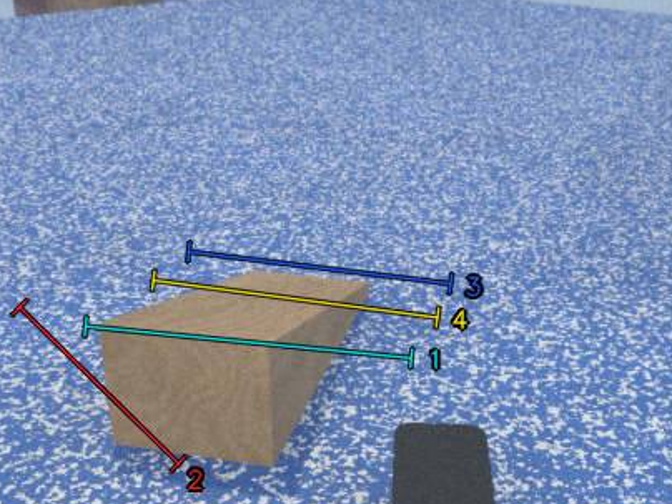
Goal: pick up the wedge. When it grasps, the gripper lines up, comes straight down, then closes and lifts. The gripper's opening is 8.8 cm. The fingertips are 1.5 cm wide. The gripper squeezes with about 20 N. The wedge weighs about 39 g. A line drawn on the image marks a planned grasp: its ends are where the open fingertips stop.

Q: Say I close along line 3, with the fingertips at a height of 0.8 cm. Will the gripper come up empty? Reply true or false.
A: true
